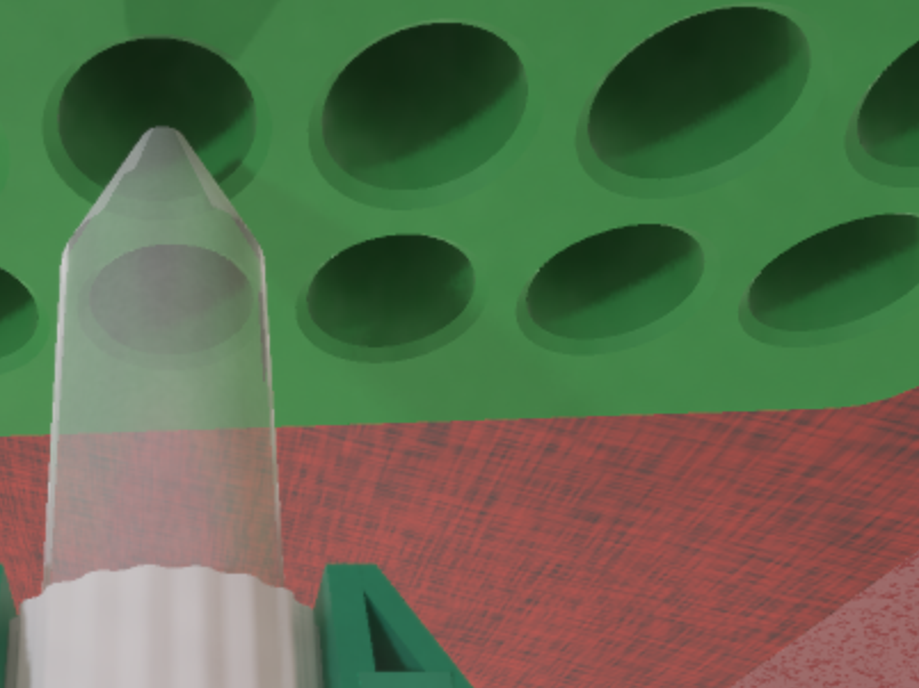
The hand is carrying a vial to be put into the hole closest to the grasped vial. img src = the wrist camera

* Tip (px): (162, 145)
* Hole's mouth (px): (157, 135)
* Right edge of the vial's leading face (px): (186, 145)
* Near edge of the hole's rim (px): (157, 47)
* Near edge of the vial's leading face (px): (162, 126)
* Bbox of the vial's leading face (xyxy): [139, 126, 186, 164]
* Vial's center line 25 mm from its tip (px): (163, 318)
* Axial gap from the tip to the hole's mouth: 1.2 mm
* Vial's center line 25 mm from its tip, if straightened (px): (162, 319)
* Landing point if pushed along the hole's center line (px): (162, 138)
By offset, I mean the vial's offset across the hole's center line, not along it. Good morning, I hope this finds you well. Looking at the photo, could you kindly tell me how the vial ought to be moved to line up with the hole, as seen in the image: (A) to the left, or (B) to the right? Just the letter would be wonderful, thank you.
A
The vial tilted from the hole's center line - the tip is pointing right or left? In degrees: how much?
0°
